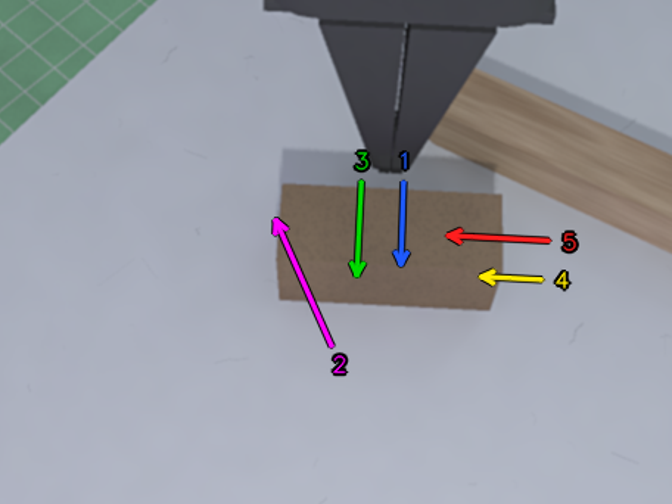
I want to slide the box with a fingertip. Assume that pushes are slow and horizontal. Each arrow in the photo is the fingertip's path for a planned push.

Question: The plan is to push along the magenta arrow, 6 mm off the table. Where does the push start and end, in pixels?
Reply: From [331, 345] to [275, 220]

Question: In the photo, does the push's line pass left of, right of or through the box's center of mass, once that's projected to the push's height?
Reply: Left of it

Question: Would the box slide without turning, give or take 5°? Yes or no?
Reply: No
